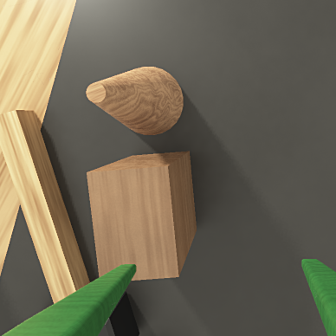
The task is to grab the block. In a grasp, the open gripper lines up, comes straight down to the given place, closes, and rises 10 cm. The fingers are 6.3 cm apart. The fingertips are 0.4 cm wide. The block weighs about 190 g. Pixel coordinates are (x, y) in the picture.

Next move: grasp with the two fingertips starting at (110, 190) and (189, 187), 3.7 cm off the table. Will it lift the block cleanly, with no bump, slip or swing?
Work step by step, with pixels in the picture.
Way in: clear.
The fingers overlap it by 4.5 cm from their tips.
Width at the pads: 5.2 cm
Once gripped, the pads press on it head-on.
Weight: about 190 g
Center of mass: (151, 206), 1.3 cm horizontally from the middle of where it's gripped
The pads can hold that.
Answer: Yes.
